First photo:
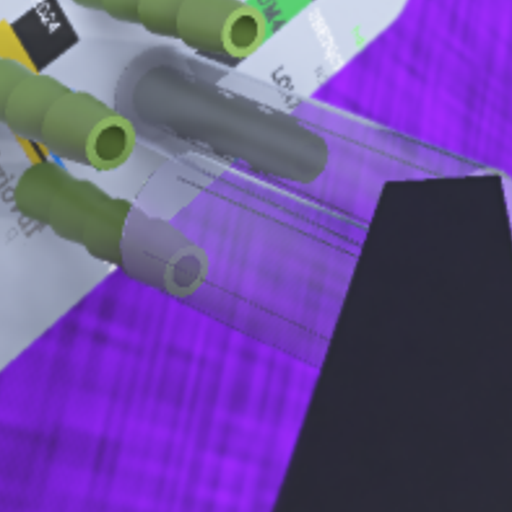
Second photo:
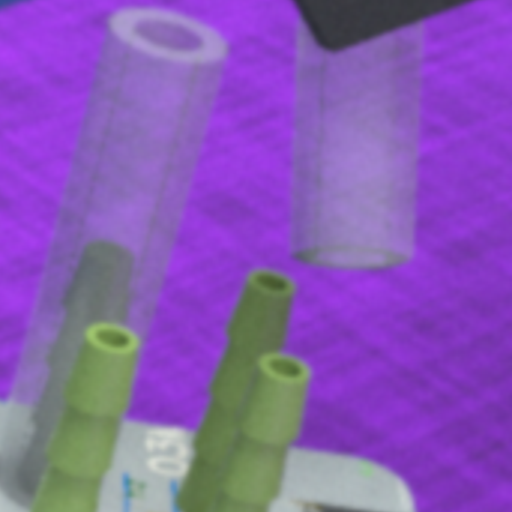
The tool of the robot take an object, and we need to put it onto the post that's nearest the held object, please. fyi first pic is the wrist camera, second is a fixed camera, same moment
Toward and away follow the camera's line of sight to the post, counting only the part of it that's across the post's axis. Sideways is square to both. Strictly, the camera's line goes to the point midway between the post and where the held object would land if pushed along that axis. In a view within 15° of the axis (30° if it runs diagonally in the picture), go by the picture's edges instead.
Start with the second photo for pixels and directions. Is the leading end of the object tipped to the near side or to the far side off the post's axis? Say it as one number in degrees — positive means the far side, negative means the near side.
-15

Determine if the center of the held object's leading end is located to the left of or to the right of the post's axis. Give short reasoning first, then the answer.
Leading end at (351, 257), post at (284, 367)
Gap along the axis ≈ 13.0 mm
Pushed straight on, it lands at (316, 367)
Its miss has a component of 30.2 px right
Scale that way ≈ 9.88 px/mm
Offset = 30.2 / 9.88 = 3.1 mm
Final answer: Right

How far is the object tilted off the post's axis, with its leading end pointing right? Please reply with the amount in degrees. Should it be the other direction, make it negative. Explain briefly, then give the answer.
Leading end at (351, 257)
20 mm back along its center line: (359, 59)
If it were straight, that would be at (406, 80)
The difference has a component of 51.4 px left
At about 10.2 px/mm, that's 51.4 / 10.2 = 5.0 mm
Its rear end leans asin(5.0 / 20) = 14° that way, so its leading end points right
Final answer: 14

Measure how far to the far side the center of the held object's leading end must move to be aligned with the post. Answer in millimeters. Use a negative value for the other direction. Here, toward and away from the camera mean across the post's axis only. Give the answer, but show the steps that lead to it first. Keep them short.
The second photo: leading end at (351, 257), post at (284, 367)
The first photo: leading end at (165, 216), post at (111, 143)
Let g be the gap along the axis, d the offset away from the second photo's camera, and s the offset to the right in the second photo
s ≈ 3.1 mm
In the second photo it looks 12.3 mm out along the axis: 0.87 g + 0.49 d = 12.3
In the first photo it looks 3.6 mm across the axis (down is positive): 0.66 d + 0.75 s = 3.6
Solving: g = 13.0 mm, d = 1.9 mm
Final answer: -1.9
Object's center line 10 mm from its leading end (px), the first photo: (256, 258)
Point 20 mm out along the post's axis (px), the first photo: (234, 203)
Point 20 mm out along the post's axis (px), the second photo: (337, 195)
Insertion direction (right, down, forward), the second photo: [-0.30, 0.89, 0.34]
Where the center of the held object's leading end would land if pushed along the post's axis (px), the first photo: (88, 175)

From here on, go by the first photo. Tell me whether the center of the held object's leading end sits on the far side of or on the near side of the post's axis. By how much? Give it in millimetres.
0.4 mm to the near side

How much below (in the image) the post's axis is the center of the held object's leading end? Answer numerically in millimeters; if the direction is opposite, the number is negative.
3.6

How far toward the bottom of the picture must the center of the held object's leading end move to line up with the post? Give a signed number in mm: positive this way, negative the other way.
-3.6
